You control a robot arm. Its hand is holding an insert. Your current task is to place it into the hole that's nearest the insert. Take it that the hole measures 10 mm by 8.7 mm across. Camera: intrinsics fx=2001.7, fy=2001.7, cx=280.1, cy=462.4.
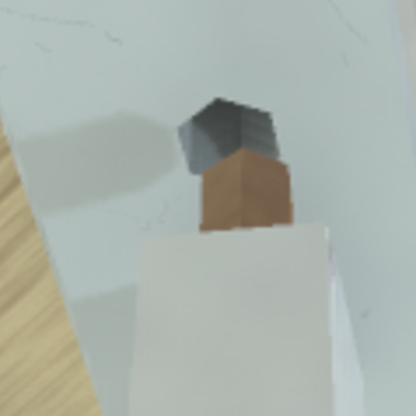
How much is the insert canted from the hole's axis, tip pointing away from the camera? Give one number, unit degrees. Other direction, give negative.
0
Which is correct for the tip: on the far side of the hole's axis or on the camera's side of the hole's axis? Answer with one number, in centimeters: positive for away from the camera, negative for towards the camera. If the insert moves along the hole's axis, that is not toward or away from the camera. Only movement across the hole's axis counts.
-0.23
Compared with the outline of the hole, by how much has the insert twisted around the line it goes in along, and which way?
Clockwise, 5°.
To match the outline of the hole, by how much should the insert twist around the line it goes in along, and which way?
Anticlockwise, 5°.
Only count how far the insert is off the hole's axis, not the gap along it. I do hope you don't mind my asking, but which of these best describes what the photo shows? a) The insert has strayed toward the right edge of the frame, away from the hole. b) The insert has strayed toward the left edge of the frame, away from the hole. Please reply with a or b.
a
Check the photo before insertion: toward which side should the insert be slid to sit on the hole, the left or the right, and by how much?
The left, 1.7 mm
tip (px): (248, 186)
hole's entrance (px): (229, 143)
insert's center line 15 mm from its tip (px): (246, 295)
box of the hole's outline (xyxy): [178, 99, 279, 185]
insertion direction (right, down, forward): [-0.01, -0.69, 0.72]
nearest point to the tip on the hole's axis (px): (227, 208)
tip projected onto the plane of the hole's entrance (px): (248, 121)
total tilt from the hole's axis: 0°
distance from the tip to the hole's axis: 0.29 cm
